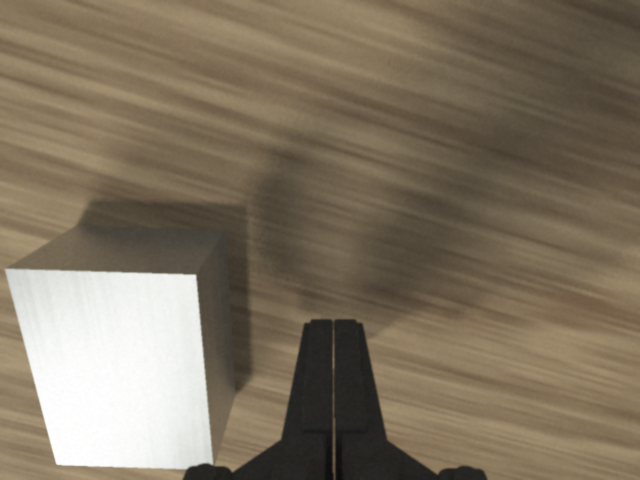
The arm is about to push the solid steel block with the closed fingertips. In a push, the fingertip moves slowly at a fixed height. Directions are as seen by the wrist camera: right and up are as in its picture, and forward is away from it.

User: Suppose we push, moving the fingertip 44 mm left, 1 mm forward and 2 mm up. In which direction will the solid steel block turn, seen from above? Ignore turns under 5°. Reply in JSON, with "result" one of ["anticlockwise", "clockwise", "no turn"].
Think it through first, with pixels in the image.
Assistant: The push goes from [333, 355] to [179, 349].
In the image, it goes mostly left.
The center of mass is at [143, 344]. Projected to the push's height, it's at [139, 349].
The push's line passes through the center of mass.
Pushing left, through the center of mass, slides it with almost no turn.
Answer: {"result": "no turn"}
